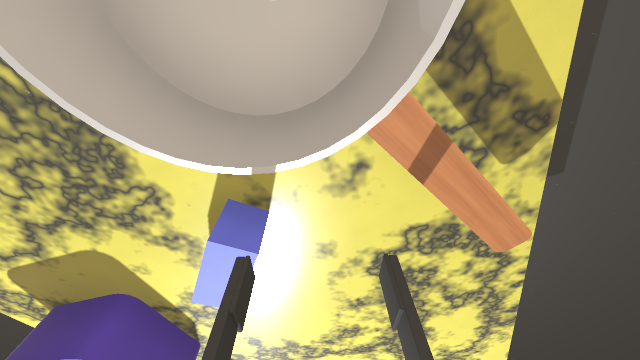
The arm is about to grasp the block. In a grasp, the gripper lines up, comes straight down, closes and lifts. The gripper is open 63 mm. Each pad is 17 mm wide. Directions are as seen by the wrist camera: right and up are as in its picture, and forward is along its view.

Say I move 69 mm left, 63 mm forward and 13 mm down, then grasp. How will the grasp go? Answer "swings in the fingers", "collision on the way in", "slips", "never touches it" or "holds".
holds

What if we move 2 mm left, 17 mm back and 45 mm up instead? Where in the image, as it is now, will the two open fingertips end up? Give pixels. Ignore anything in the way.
(236, 173) and (386, 172)

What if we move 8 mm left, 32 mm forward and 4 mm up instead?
(255, 241) and (355, 240)

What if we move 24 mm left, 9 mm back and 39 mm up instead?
(194, 188) and (332, 187)
